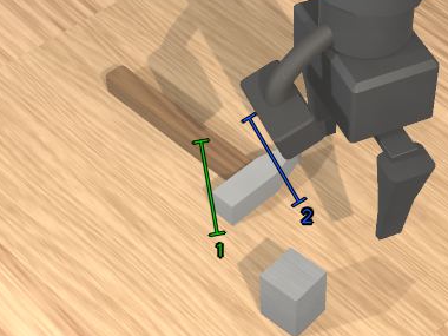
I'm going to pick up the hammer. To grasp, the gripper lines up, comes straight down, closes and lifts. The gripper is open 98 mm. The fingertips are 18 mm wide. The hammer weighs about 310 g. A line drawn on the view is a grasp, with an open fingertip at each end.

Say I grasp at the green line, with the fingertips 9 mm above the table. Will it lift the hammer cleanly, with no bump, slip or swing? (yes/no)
no
